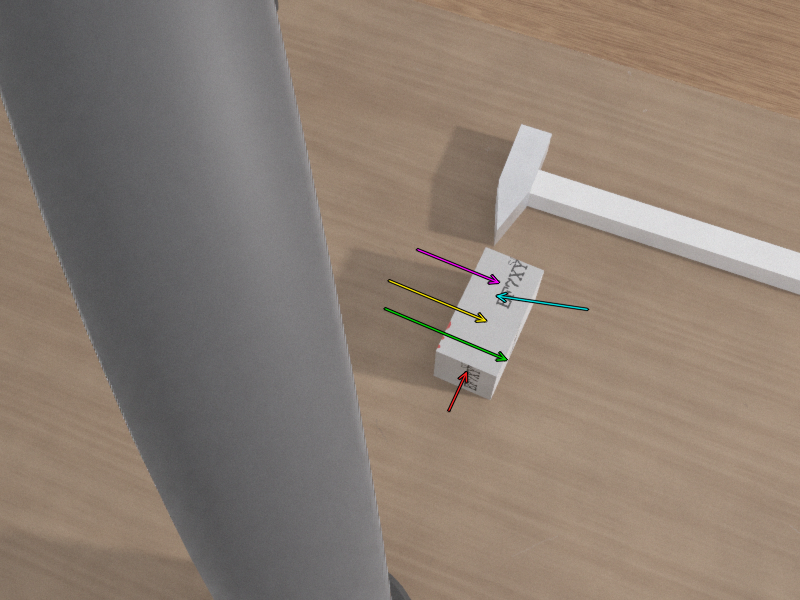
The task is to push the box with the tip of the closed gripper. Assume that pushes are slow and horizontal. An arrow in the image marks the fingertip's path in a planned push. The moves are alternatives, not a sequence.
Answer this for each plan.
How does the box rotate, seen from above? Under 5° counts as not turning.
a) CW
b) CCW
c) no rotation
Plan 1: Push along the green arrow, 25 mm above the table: b
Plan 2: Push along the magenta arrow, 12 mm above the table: a
